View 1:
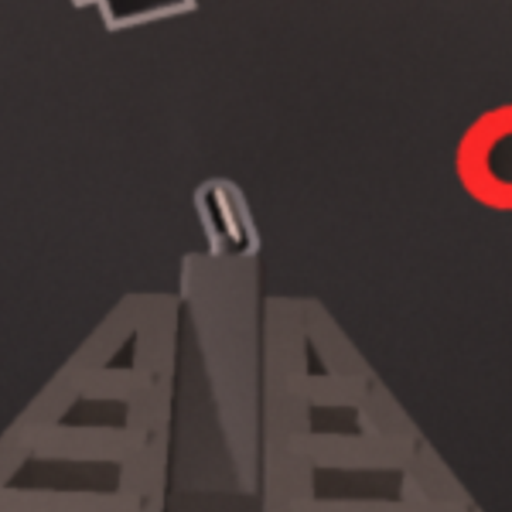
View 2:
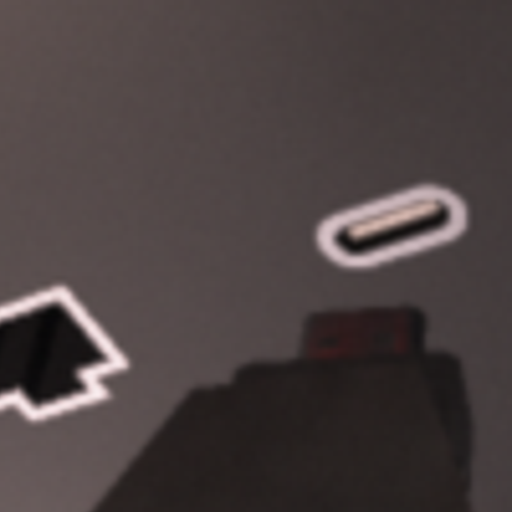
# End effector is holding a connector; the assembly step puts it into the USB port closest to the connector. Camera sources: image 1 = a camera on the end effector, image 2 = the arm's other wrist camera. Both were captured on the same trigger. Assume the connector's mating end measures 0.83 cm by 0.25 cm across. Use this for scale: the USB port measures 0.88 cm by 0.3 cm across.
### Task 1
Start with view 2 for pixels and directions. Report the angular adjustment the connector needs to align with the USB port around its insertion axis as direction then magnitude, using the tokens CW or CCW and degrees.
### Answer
CCW 18
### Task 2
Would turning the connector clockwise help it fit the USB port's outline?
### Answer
No.
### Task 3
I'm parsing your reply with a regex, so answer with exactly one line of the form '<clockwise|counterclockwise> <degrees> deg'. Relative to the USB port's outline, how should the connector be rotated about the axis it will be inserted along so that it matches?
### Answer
counterclockwise 18 deg
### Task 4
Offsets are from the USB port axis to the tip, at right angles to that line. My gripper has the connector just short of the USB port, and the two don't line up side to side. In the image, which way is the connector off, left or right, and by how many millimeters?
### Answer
Left, 1.0 mm
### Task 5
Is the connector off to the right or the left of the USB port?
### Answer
It's off to the left.
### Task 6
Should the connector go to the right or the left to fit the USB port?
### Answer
It should go to the right.
